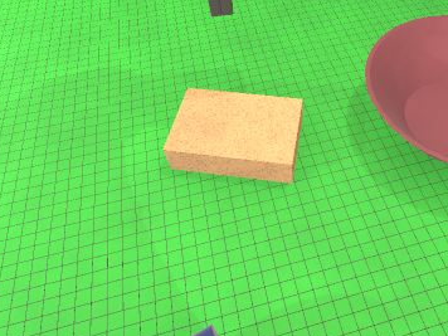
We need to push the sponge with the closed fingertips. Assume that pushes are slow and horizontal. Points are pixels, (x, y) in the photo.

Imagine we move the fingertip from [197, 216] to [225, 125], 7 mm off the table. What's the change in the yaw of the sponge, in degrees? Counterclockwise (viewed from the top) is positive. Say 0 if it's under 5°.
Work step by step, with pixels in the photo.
In the photo, it goes mostly up.
The center of mass is at [237, 133]. Projected to the push's height, it's at [238, 138].
The push's line passes left of the center of mass.
Pushing up, left of the center of mass, turns it clockwise.
Answer: -33
